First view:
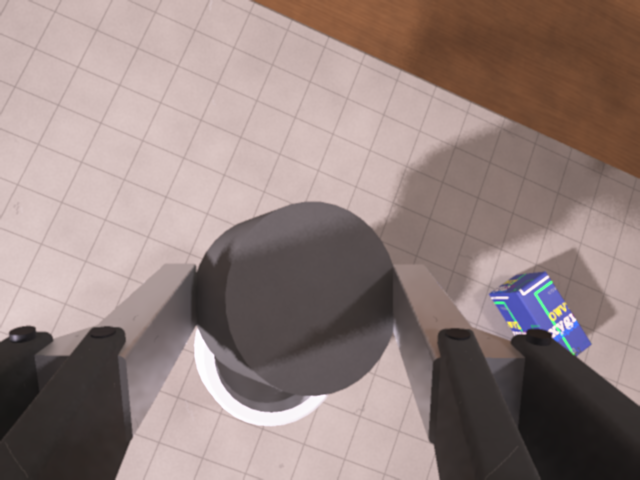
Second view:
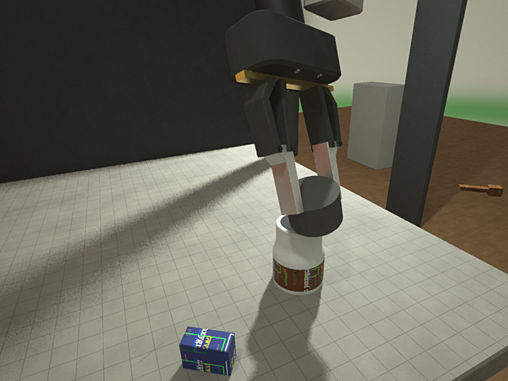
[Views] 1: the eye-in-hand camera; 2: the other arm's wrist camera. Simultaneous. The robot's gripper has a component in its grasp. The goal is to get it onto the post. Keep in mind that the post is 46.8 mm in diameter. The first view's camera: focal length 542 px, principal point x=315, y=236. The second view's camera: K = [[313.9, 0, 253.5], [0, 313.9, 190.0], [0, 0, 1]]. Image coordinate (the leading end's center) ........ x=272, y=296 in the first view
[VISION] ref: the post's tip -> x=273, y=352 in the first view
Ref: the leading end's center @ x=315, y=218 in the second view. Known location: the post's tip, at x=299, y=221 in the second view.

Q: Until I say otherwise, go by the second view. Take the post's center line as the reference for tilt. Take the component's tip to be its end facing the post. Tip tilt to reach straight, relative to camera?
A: 13.8° toward the camera.
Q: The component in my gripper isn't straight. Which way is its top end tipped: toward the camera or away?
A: Toward the camera.
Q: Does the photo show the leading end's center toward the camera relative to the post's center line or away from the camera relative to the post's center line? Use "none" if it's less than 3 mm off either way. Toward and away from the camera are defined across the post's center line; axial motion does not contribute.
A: Toward
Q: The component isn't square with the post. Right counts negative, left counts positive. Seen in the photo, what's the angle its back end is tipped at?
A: 10.5°
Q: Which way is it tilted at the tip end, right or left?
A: right
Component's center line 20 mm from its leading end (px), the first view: x=299, y=296
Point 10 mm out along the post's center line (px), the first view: x=276, y=354
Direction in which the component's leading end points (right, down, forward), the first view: [-0.45, 0.10, 0.89]
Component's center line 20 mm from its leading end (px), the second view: x=312, y=202
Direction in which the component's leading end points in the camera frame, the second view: [0.25, 0.79, 0.57]
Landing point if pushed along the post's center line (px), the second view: x=315, y=227
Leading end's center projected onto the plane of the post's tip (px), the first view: x=269, y=297
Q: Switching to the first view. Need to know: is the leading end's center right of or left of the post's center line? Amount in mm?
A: 1.5 mm left
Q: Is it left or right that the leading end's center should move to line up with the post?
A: Right
